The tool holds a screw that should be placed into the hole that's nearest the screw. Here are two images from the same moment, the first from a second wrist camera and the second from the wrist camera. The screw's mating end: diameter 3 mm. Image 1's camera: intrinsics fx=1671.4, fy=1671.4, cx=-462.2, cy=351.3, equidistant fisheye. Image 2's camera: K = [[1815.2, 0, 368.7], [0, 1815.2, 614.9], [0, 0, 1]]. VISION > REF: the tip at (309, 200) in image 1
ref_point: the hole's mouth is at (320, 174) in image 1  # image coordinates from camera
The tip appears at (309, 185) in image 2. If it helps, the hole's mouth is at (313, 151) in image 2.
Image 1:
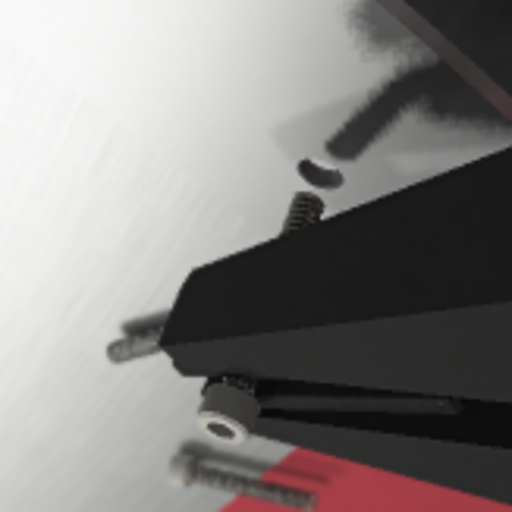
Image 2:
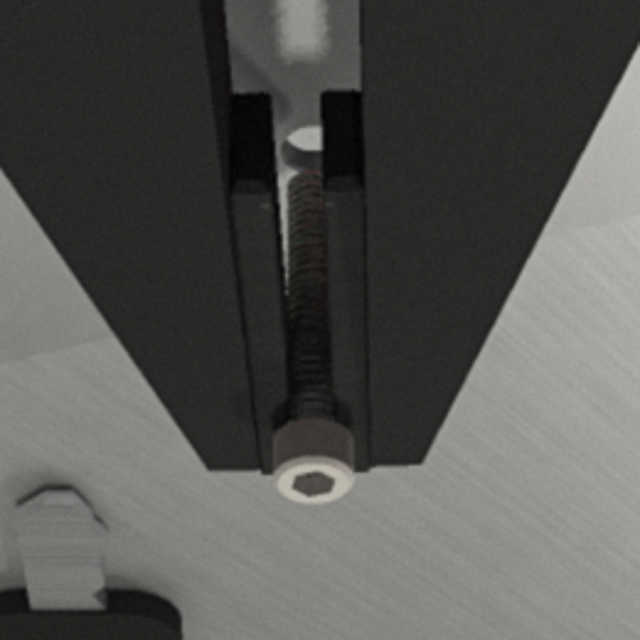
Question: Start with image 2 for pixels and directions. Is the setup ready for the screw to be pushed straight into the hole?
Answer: Yes. It's lined up and straight, so guide it straight in.
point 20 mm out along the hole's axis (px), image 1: (246, 371)
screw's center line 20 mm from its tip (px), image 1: (232, 400)
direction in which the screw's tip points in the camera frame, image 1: [0.49, -0.83, 0.26]
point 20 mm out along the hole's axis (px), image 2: (318, 402)
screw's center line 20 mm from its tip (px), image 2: (313, 444)
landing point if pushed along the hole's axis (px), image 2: (309, 150)
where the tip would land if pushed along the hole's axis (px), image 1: (319, 172)
